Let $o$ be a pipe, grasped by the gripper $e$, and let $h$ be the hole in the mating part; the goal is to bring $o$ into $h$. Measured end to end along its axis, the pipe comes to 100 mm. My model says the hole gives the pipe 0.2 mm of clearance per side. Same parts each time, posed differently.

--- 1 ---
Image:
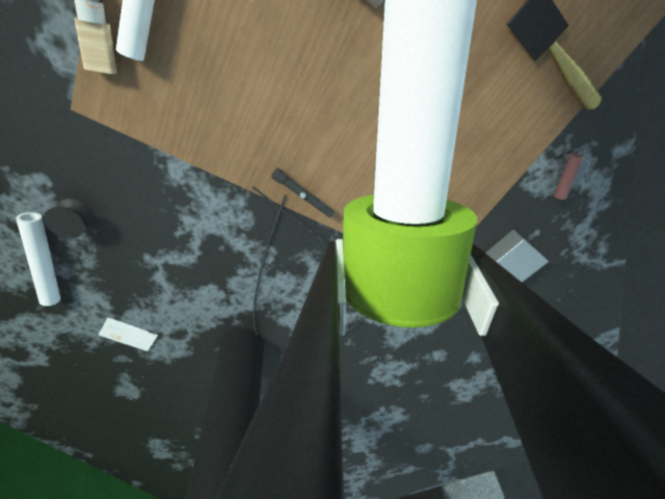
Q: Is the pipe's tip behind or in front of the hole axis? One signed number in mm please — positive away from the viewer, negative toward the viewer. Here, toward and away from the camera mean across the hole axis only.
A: 0.0

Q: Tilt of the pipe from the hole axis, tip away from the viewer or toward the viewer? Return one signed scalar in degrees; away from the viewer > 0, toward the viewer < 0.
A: 0

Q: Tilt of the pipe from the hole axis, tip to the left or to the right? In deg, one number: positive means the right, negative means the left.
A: 0

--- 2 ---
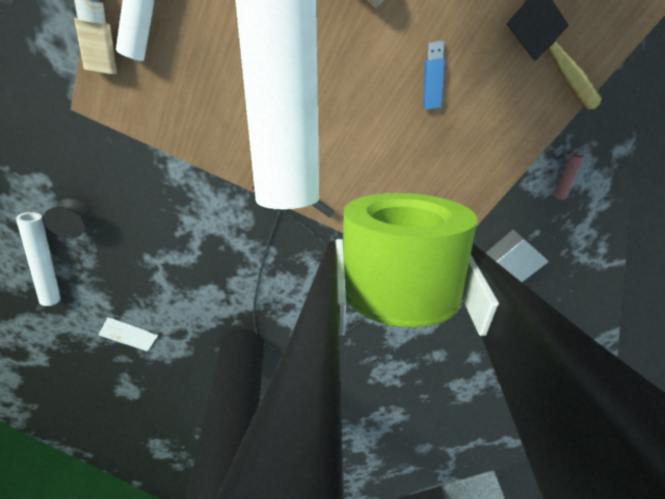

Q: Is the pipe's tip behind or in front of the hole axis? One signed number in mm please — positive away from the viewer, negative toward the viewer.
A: 8.1

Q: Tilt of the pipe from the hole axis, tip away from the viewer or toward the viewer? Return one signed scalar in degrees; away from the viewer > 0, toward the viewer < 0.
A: 0

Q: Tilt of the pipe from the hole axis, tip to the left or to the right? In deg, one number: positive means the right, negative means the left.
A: 0

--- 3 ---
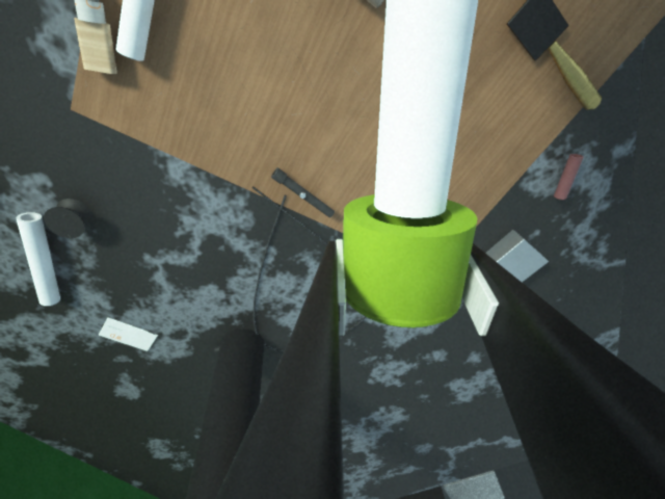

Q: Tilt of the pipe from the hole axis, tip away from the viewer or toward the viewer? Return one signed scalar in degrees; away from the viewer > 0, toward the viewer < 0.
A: 0

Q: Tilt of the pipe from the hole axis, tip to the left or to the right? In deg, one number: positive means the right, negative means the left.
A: 0

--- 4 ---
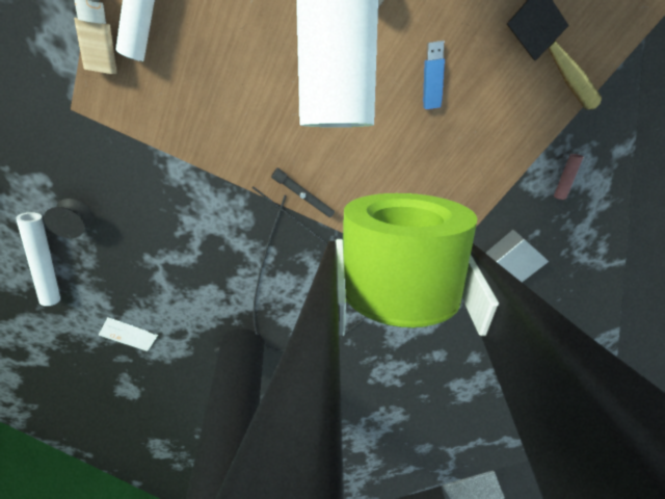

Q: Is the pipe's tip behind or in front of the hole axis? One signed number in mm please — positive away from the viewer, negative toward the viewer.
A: 1.3

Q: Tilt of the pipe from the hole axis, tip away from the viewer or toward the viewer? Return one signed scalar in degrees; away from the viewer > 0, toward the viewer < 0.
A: -9

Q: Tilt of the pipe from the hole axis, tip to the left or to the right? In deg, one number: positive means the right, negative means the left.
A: 1
